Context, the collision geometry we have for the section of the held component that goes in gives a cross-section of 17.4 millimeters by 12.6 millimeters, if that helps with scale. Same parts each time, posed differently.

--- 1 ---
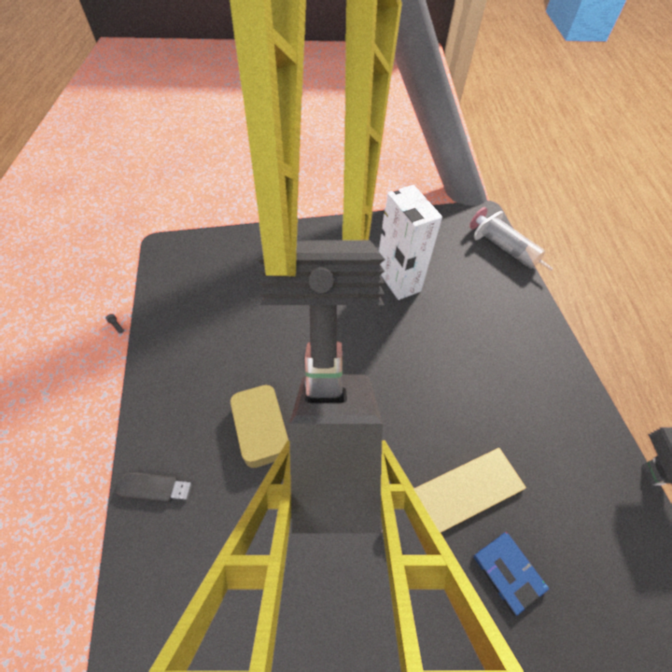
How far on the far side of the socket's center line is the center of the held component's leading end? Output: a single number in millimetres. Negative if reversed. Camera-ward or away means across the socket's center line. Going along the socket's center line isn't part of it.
1.6
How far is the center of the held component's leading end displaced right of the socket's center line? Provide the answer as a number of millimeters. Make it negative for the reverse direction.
-0.7
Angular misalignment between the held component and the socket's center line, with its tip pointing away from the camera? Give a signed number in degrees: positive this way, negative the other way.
7
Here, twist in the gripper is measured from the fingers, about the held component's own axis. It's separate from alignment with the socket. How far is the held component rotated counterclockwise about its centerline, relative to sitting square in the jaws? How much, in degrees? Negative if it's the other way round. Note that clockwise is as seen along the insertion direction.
26
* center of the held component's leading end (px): (324, 387)
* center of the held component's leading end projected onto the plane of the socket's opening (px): (324, 393)

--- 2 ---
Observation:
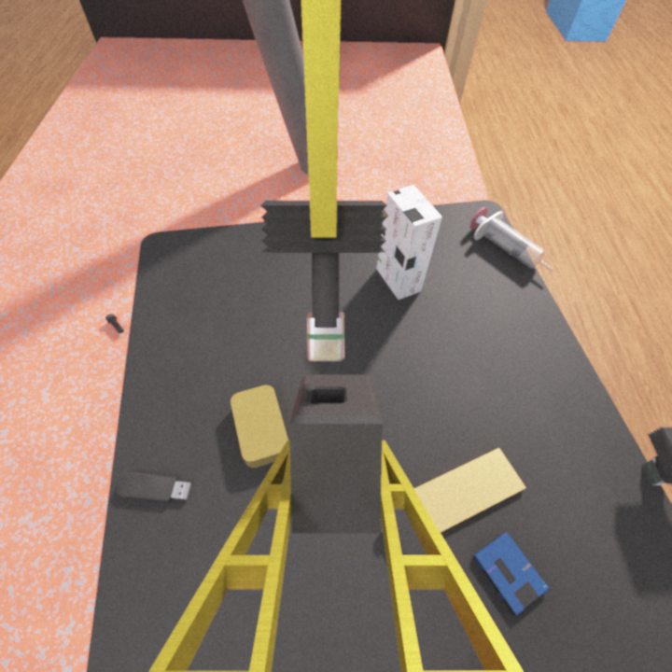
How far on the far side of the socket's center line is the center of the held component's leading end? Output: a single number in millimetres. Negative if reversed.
0.0
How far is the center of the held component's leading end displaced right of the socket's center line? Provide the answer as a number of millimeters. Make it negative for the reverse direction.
0.0
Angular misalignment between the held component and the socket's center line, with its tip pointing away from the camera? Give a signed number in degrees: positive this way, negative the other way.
0
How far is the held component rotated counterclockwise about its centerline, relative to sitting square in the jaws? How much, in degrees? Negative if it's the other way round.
0
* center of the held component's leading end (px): (326, 355)
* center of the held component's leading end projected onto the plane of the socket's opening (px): (326, 394)
